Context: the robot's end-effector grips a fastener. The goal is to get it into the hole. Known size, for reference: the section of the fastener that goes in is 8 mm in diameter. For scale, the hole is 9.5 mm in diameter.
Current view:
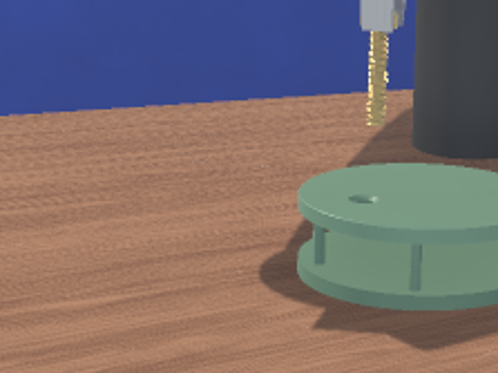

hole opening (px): x=363, y=199
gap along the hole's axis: 35.7 mm
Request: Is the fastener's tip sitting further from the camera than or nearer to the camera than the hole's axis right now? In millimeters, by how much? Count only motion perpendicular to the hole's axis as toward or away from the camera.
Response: Can't tell exactly from this view: somewhere between 13.0 mm nearer and 2.0 mm further. A closer look or another angle would help.
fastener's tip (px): x=376, y=124
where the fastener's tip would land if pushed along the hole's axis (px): x=374, y=202
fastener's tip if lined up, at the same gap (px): x=365, y=120
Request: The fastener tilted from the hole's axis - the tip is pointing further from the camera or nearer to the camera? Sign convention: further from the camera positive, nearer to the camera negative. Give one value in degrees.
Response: -2
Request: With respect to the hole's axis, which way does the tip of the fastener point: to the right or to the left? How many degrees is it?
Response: 0°
